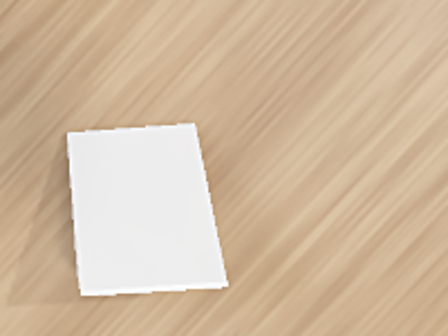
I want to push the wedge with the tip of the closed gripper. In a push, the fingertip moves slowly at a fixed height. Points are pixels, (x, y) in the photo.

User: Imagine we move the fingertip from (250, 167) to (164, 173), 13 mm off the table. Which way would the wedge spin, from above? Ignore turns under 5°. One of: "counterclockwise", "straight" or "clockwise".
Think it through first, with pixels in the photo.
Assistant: In the photo, it goes mostly left.
The center of mass is at (140, 224).
The push's line passes above the center of mass.
Pushing left, above the center of mass, turns it counterclockwise.
Answer: counterclockwise
